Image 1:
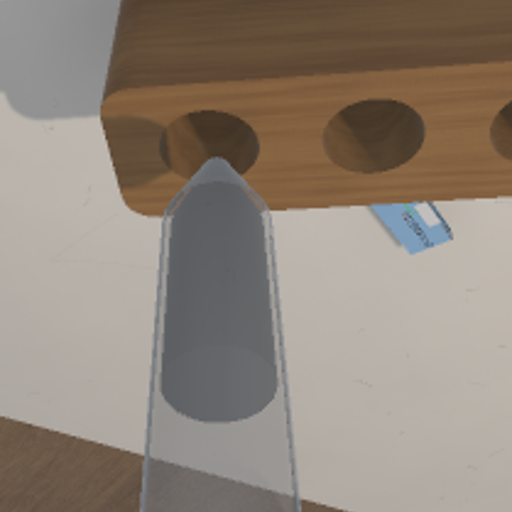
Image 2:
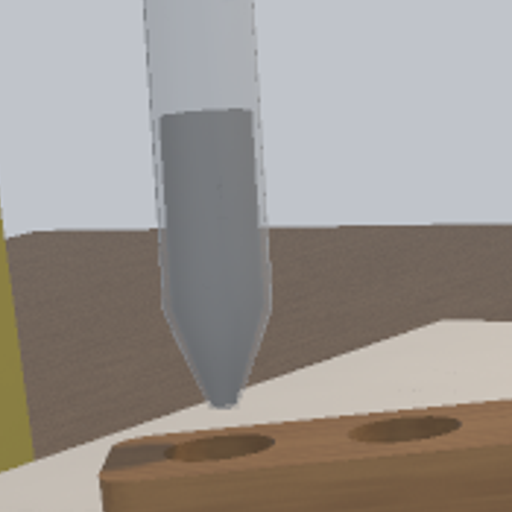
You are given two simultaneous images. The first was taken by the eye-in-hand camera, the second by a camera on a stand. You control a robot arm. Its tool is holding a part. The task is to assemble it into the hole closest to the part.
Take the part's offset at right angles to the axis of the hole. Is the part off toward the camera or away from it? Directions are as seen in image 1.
toward
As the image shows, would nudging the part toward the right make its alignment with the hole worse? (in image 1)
Yes
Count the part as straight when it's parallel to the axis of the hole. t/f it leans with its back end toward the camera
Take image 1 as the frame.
true
